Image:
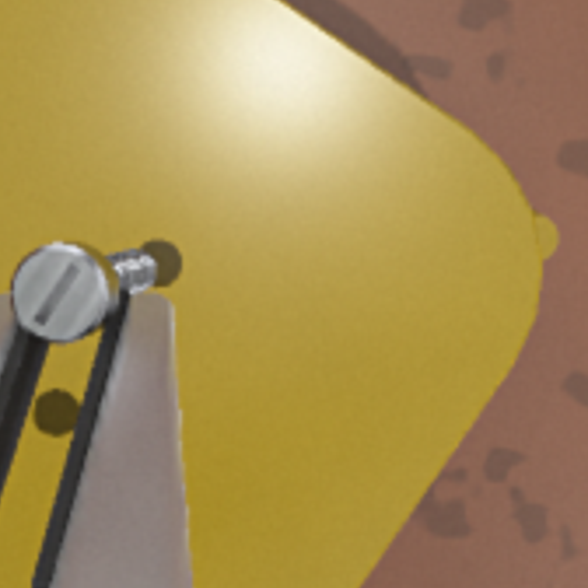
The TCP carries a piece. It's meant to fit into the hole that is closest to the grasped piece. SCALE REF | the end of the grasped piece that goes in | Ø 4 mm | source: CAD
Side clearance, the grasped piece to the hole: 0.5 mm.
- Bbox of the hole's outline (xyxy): [133, 239, 182, 287]
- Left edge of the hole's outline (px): (133, 263)

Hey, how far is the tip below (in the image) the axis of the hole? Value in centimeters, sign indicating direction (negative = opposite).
-0.22
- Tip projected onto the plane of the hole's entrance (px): (156, 241)
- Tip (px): (135, 270)

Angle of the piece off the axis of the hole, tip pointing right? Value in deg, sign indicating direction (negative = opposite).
10

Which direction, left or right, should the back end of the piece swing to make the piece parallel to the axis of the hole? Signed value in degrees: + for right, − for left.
10
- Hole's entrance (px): (157, 263)
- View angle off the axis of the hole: 8°
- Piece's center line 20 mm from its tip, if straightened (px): (113, 302)

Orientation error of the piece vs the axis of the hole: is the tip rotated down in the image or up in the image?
Down
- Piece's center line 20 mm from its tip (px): (66, 291)
